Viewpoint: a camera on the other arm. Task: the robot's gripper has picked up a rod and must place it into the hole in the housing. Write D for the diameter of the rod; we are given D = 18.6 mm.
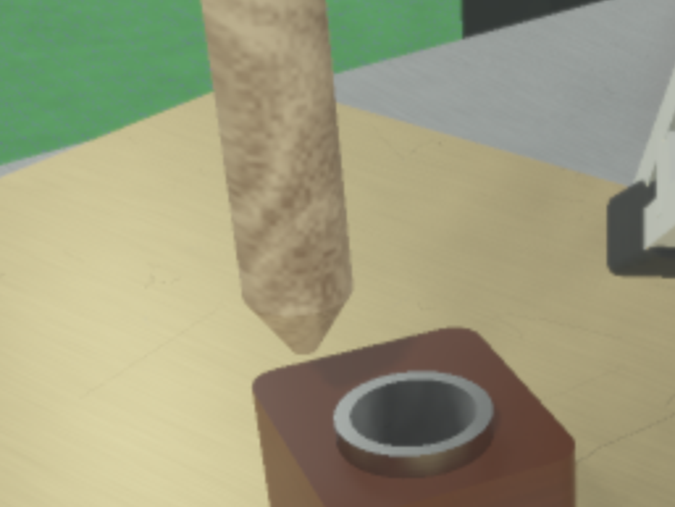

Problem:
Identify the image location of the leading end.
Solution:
(304, 348)
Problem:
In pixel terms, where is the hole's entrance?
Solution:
(413, 412)
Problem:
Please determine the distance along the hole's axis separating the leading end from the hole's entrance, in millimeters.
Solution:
12
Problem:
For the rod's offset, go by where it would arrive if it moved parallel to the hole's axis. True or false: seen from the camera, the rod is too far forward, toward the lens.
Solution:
False
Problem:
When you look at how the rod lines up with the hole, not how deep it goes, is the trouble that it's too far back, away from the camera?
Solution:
Yes
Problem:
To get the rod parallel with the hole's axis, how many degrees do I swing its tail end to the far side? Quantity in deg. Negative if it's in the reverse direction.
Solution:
-1
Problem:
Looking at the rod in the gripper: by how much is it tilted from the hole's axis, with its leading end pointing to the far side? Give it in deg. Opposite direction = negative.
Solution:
-1
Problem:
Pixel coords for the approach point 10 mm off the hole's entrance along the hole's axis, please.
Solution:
(409, 362)
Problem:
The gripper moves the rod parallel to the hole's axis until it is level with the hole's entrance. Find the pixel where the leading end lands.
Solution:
(312, 406)
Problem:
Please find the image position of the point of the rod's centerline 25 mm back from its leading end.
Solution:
(289, 214)
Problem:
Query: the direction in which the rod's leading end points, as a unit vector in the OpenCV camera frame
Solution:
[0.00, 0.84, 0.54]
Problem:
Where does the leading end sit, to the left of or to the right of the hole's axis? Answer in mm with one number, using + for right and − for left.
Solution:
-18
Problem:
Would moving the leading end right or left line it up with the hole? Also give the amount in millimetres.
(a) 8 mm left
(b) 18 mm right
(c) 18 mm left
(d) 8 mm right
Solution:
b
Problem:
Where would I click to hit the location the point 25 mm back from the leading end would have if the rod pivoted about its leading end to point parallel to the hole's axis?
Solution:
(287, 215)
